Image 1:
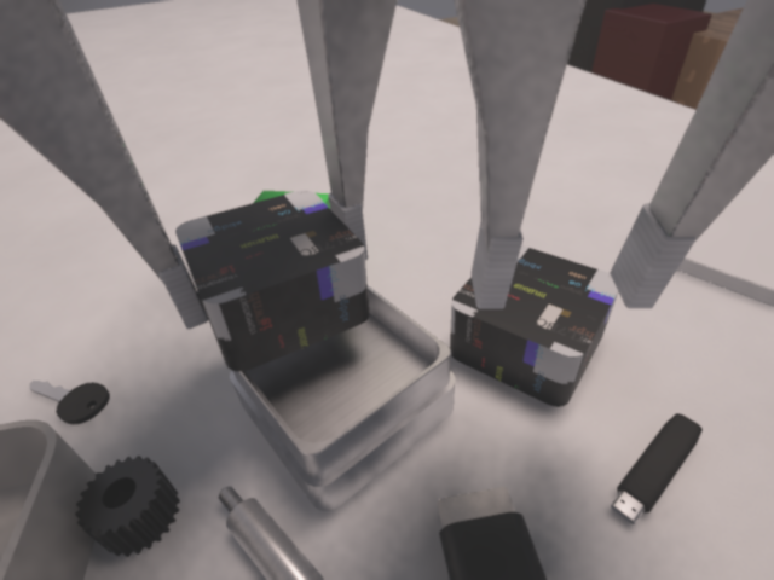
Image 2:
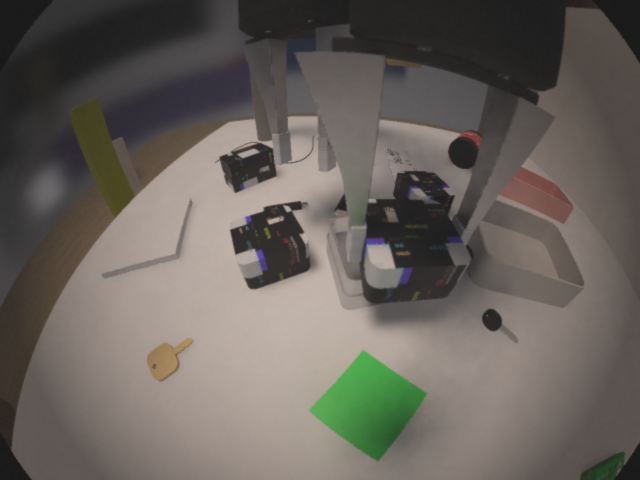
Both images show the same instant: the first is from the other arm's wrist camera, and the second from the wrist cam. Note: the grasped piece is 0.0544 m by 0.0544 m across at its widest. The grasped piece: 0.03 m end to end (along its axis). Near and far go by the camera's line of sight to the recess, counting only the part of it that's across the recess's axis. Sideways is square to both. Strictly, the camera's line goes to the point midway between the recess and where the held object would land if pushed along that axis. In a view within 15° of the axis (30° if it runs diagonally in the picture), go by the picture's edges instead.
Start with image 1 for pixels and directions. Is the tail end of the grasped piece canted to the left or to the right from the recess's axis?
Right
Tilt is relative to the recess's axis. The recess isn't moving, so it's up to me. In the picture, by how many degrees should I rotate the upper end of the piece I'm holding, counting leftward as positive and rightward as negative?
1.7°
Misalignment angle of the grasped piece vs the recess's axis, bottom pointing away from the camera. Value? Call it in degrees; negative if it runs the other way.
-0.8
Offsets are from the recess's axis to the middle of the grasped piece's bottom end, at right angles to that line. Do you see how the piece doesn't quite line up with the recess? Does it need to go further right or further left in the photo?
It needs to go further right.
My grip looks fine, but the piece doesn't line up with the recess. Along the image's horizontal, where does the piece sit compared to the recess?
To the left of it.
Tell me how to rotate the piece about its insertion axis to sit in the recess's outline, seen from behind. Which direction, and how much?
Counterclockwise, 10.5 degrees
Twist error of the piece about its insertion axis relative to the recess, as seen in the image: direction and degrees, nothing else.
clockwise 10.5°
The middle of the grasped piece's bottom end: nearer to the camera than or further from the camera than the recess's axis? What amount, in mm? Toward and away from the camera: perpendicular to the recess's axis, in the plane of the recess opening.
Further, 25 mm
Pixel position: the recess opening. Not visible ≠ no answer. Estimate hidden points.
(334, 348)
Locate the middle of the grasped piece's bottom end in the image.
(281, 302)
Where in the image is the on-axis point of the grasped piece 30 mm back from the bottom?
(266, 238)
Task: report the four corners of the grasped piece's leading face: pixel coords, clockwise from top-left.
(196, 288), (319, 248), (375, 318), (230, 377)
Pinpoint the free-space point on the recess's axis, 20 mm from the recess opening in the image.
(326, 308)
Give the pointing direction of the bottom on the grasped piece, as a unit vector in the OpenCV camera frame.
[0.03, 0.77, 0.64]
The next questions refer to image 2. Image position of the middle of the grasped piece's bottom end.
(401, 264)
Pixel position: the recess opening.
(378, 239)
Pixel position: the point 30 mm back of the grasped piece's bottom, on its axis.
(412, 228)
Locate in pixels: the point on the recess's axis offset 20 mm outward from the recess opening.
(383, 218)
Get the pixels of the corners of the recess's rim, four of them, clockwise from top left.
(330, 219), (398, 211), (432, 264), (350, 279)
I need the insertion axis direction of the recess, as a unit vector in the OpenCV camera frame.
[0.01, 0.68, 0.73]
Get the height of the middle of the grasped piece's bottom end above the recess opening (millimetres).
6 mm
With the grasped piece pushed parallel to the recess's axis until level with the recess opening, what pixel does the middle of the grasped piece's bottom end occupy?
(399, 269)
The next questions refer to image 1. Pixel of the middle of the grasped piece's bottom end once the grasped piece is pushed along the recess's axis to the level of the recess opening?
(284, 313)
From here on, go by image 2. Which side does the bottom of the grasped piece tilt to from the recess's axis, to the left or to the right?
Right
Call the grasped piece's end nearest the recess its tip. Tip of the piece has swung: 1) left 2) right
2
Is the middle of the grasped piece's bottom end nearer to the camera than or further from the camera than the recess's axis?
Nearer
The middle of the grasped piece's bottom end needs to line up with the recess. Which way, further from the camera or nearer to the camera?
Further
